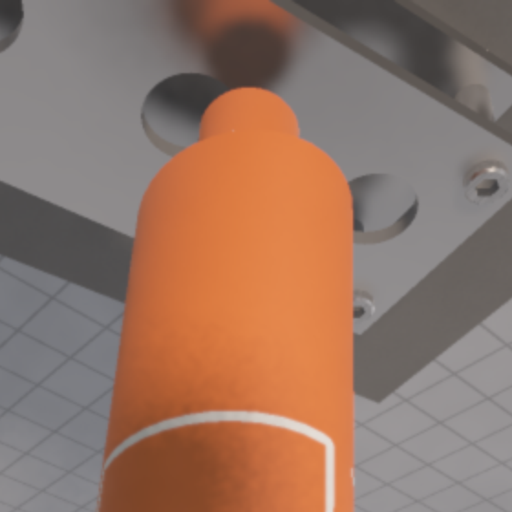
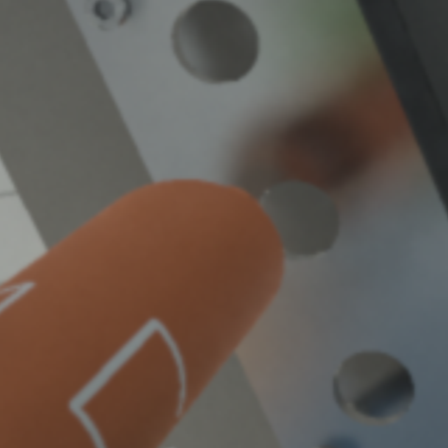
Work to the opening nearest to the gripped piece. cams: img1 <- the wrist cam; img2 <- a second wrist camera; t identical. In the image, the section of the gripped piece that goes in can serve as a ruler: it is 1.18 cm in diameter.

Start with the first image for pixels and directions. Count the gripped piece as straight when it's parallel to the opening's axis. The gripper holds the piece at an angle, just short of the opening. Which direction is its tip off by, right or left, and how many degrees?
Right, 3 degrees
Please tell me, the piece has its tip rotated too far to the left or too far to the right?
Too far to the right.
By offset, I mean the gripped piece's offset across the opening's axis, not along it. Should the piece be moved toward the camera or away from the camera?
away from the camera
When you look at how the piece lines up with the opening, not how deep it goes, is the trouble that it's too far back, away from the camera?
No
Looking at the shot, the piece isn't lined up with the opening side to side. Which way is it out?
Right
